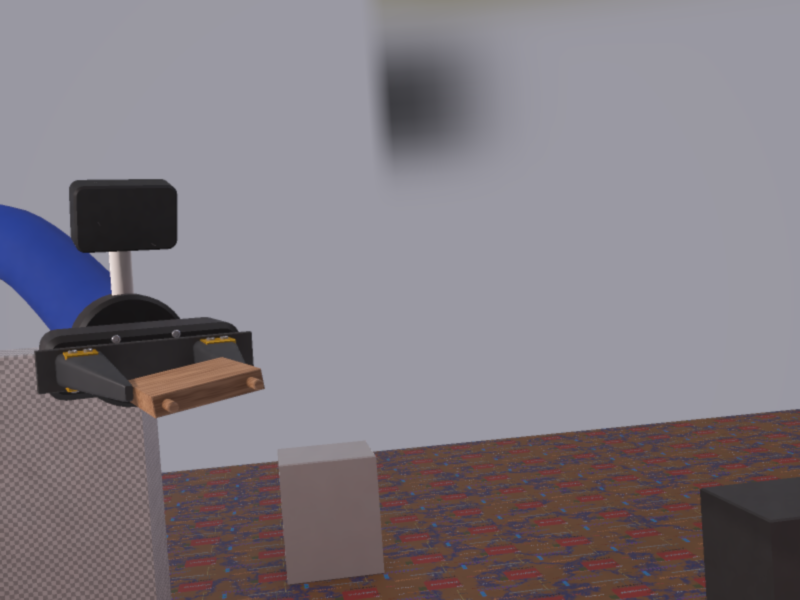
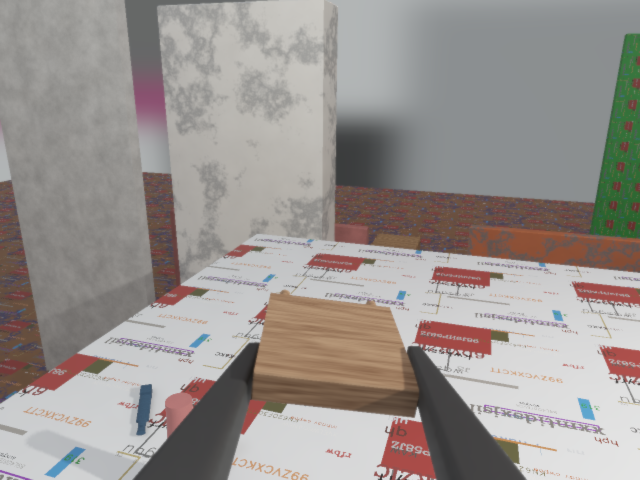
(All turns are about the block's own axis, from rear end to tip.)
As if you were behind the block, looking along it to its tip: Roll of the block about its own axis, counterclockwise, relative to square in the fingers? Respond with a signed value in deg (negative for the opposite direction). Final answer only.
-8

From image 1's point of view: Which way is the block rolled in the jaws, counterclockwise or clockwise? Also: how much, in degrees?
Counterclockwise, 8°

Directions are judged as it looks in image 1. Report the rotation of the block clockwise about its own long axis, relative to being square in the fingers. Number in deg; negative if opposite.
-8

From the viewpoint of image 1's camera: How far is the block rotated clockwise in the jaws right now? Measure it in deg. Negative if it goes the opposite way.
-8
